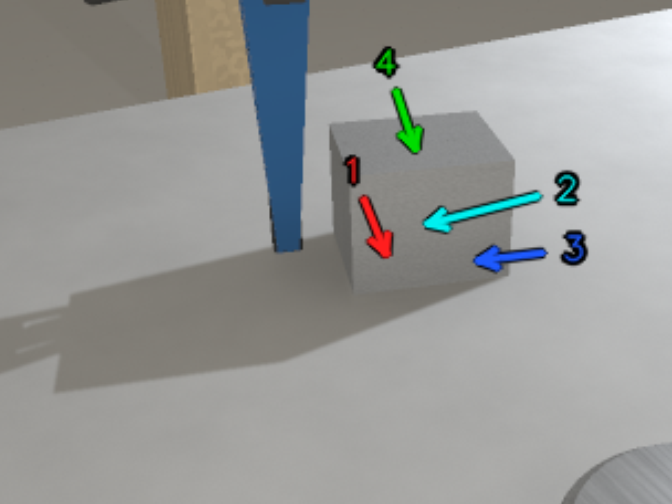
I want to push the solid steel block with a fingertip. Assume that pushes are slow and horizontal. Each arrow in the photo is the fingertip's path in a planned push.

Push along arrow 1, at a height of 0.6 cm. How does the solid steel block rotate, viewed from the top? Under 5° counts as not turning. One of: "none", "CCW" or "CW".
CCW
